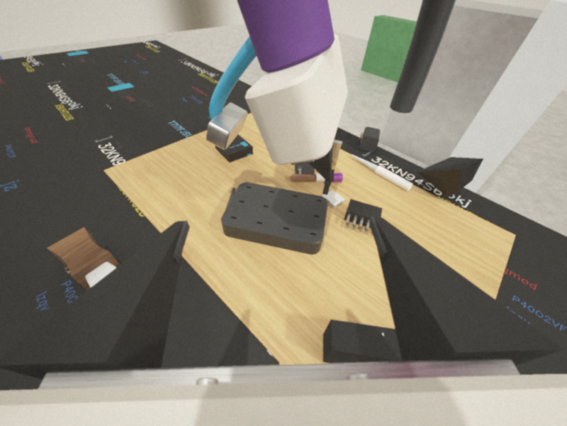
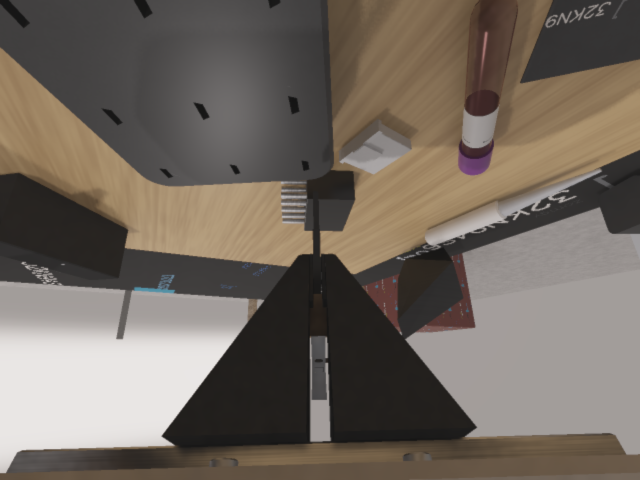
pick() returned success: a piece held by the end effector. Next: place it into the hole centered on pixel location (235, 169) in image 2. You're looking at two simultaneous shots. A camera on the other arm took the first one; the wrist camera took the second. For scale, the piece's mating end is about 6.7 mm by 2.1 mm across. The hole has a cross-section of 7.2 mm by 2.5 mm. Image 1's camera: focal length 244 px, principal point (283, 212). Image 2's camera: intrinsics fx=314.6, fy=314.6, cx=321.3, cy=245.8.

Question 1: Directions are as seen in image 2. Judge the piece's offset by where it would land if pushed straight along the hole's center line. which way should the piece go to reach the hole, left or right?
left
